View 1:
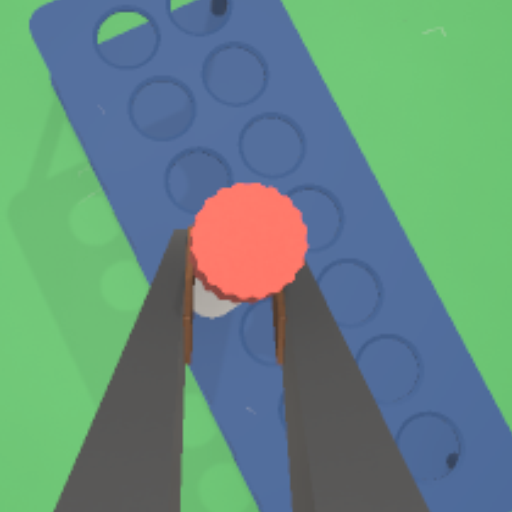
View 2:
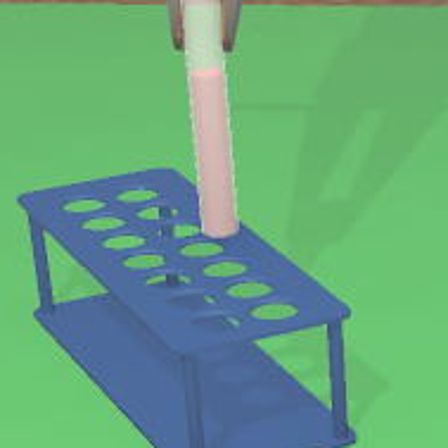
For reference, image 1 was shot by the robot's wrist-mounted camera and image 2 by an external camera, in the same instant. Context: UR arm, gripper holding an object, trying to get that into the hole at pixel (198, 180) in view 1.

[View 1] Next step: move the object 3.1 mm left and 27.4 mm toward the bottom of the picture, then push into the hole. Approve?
No. That move goes the wrong way. Move the object 3.1 mm left and 27.4 mm toward the top of the picture. Then guide it straight in.
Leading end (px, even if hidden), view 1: (211, 291)
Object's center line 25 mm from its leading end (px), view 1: (217, 283)
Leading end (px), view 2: (220, 232)
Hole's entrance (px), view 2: (224, 266)
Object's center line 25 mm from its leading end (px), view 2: (214, 161)
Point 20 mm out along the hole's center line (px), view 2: (219, 208)
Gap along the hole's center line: 1.6 mm
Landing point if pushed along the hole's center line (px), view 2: (221, 236)
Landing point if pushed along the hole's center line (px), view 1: (211, 291)
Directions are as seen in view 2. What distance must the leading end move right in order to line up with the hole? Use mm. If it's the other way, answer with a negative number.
0.3
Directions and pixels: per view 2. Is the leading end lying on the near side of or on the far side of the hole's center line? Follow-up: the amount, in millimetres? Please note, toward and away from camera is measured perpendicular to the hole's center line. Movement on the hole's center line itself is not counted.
27.6 mm to the far side
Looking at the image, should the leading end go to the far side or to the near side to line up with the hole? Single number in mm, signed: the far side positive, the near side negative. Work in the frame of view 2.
-27.6
